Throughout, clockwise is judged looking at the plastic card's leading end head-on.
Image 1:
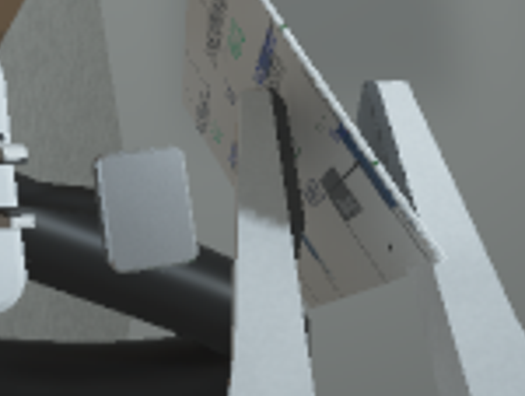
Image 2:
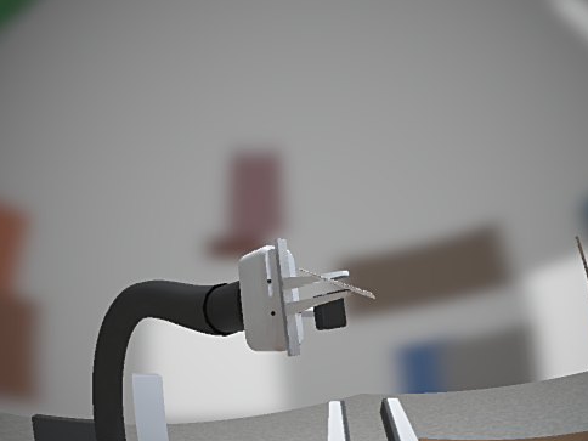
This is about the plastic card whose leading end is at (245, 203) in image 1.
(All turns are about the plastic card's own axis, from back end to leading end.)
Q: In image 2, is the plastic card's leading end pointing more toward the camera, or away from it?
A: Toward
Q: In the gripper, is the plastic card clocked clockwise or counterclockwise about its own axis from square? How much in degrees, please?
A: 27.9° clockwise
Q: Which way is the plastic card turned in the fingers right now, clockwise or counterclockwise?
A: Clockwise
